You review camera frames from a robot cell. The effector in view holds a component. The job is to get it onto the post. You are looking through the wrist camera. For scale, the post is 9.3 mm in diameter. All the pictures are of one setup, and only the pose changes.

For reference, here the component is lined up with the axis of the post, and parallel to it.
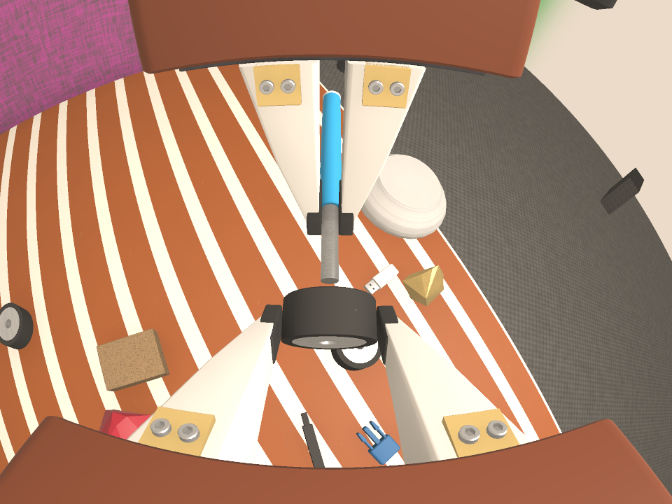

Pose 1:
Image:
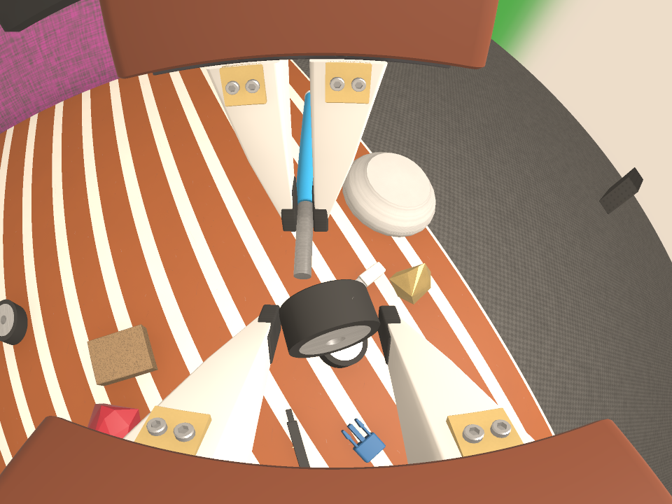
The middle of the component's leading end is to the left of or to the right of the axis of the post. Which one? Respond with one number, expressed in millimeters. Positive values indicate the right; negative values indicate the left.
10.7
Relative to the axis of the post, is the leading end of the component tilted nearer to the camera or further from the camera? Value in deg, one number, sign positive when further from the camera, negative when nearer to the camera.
7
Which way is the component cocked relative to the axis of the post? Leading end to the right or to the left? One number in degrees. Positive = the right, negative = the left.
-17

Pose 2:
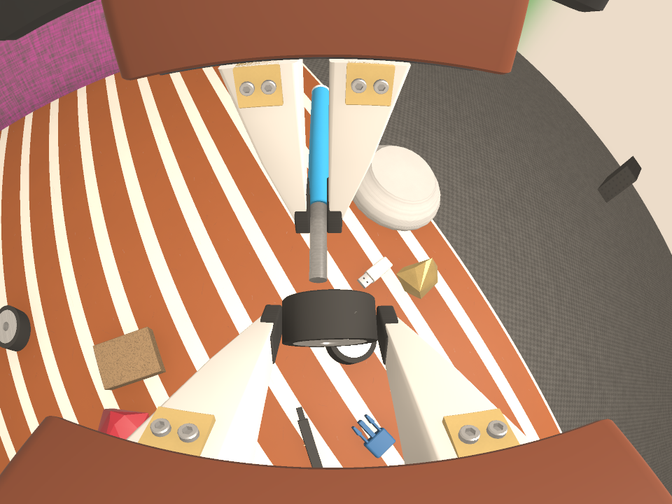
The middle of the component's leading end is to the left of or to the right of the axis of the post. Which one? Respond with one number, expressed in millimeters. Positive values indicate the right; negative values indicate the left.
5.1
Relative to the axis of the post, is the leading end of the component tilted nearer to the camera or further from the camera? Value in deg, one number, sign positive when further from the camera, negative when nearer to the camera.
-2
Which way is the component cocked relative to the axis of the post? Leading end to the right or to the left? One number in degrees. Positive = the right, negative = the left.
-1
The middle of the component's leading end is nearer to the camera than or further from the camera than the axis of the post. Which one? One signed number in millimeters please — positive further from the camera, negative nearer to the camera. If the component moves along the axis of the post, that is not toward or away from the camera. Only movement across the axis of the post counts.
-0.4

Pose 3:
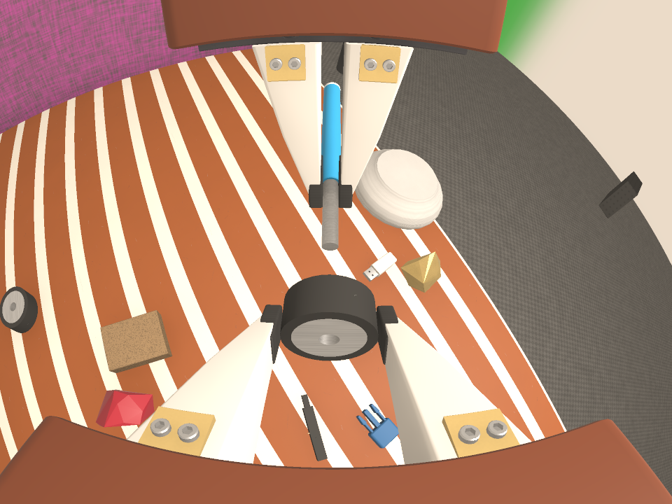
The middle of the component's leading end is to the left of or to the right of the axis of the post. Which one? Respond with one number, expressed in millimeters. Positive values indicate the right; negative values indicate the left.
0.0
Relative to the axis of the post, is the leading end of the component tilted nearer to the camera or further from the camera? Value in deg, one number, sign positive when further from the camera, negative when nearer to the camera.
19
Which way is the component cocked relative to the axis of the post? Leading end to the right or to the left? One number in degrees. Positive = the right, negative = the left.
0
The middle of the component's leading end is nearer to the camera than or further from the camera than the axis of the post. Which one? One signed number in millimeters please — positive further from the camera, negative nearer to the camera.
1.4
